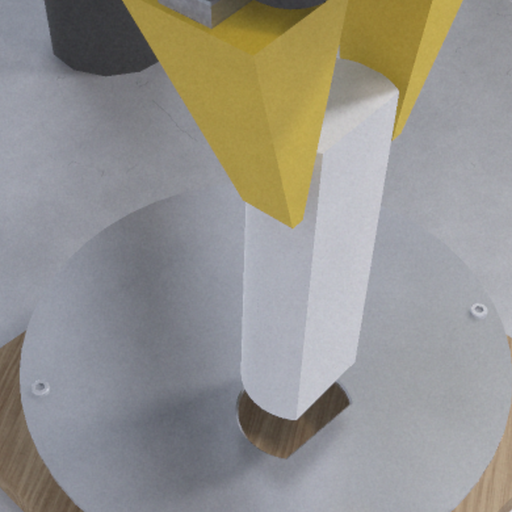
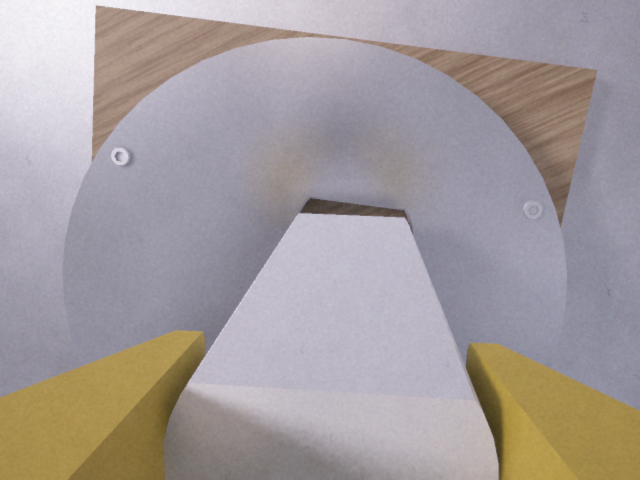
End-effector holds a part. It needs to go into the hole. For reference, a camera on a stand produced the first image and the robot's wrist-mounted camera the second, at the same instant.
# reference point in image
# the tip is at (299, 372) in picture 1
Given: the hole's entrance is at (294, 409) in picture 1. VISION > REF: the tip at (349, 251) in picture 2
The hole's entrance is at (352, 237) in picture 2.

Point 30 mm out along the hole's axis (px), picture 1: (297, 359)
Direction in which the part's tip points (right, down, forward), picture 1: [-0.02, 0.63, 0.78]
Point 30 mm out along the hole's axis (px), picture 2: (354, 259)
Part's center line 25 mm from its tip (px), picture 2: (347, 272)
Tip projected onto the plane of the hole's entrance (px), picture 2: (349, 236)
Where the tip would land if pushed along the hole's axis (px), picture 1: (297, 408)

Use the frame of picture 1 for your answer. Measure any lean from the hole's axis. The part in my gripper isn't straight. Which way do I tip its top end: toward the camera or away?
Toward the camera.

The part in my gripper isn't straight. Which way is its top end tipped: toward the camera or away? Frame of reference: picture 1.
Away from the camera.

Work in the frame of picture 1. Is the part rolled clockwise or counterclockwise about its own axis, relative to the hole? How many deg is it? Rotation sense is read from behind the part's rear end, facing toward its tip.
6° counterclockwise

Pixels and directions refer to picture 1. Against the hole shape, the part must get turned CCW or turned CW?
CW

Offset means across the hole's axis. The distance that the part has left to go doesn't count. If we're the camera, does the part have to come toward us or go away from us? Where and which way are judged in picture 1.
toward us

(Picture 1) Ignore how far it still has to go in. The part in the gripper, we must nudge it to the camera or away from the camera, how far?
To the camera, 0.9 mm.

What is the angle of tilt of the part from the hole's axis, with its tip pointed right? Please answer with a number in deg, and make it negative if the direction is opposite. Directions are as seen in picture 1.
-1
